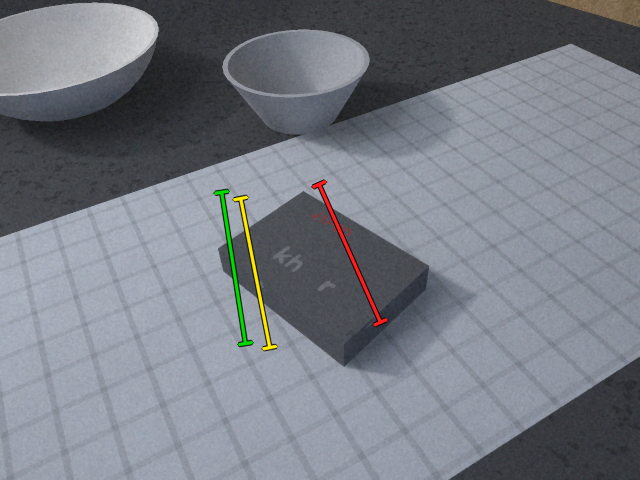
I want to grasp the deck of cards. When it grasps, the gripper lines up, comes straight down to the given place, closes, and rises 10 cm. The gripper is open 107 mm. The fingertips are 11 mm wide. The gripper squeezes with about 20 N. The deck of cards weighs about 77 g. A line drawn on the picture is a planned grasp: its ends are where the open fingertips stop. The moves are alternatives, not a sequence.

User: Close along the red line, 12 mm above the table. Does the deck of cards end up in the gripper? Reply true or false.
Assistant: false

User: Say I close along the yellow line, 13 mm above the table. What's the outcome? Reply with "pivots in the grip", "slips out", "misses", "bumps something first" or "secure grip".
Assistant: slips out
